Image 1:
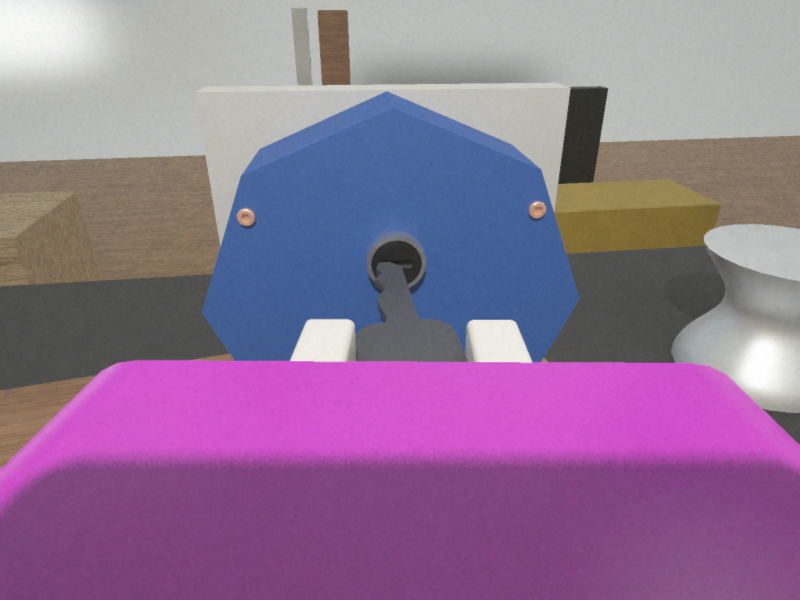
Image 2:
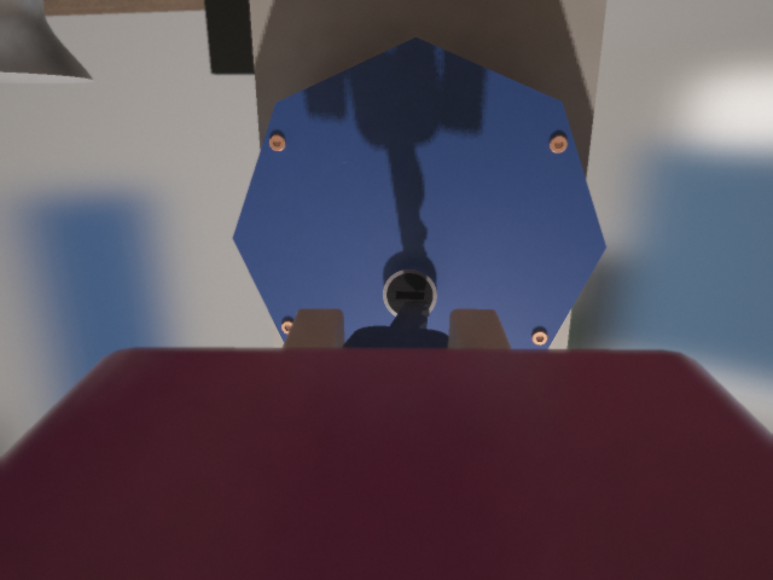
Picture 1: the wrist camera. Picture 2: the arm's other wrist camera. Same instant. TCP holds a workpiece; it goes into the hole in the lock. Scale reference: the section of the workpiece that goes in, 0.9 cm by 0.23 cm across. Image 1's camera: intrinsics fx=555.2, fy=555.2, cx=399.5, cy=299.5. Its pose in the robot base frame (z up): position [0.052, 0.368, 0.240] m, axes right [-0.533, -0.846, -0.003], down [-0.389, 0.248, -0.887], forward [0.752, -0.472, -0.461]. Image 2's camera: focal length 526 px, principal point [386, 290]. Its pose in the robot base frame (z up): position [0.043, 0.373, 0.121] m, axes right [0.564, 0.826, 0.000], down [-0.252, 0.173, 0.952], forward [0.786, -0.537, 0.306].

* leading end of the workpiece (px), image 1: [384, 265]
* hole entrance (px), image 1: [396, 264]
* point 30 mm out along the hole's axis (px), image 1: [404, 313]
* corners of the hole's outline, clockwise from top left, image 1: [380, 260], [412, 259], [412, 267], [380, 268]
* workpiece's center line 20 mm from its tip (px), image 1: [394, 302]
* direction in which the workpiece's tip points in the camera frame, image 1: [-0.16, -0.53, 0.83]
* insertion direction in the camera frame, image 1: [-0.07, -0.46, 0.89]
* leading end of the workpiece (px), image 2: [421, 304]
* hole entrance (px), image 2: [409, 295]
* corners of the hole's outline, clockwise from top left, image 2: [395, 291], [424, 292], [424, 299], [395, 298]
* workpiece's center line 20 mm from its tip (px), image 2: [411, 321]
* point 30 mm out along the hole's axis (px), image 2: [402, 330]
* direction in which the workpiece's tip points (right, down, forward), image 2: [0.20, -0.22, 0.96]
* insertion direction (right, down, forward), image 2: [0.11, -0.30, 0.95]
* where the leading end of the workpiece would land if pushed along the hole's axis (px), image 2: [421, 300]
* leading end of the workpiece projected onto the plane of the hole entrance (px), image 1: [383, 260]
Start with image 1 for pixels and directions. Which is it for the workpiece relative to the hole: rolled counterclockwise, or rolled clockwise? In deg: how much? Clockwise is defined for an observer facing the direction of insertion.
0 degrees
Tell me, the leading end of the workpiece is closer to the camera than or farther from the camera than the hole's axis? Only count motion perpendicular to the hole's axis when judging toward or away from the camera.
closer
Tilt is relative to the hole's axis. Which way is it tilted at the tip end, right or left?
left
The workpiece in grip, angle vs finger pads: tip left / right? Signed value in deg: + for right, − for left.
-10
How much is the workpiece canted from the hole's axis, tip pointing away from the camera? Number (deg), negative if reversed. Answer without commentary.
-5
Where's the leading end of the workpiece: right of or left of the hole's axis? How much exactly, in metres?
0.004 m left
